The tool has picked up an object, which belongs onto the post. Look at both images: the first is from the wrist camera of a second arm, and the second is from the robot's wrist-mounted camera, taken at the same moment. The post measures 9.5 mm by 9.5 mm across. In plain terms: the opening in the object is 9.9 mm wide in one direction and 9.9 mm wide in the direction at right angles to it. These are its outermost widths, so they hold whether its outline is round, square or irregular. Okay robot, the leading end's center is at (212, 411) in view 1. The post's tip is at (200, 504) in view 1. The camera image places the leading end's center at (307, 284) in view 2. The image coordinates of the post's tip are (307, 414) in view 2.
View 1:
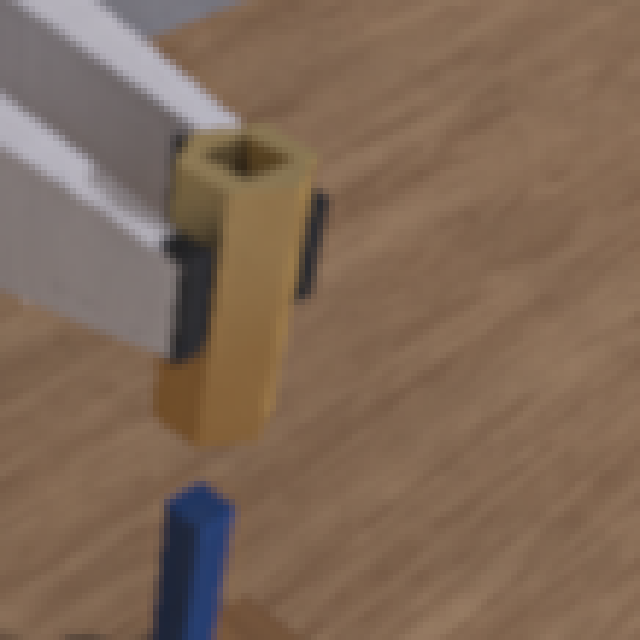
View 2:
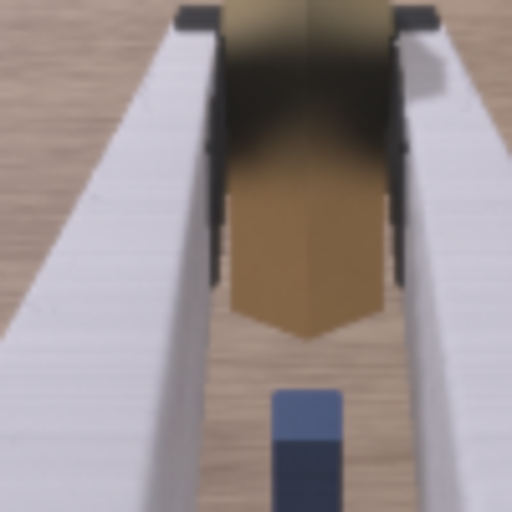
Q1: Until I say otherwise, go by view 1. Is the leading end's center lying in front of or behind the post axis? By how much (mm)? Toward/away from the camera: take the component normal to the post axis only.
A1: 0.0 mm

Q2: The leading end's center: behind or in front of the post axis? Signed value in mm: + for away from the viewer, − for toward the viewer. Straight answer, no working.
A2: 0.0
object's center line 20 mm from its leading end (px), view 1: (225, 315)
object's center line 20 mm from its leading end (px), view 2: (307, 154)
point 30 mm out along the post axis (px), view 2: (307, 234)
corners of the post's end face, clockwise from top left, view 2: (272, 389), (341, 389), (343, 441), (271, 441)
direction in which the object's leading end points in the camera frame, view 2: [0.00, 0.91, 0.42]
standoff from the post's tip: 22.1 mm
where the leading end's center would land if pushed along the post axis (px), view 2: (307, 414)
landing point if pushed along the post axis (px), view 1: (200, 504)
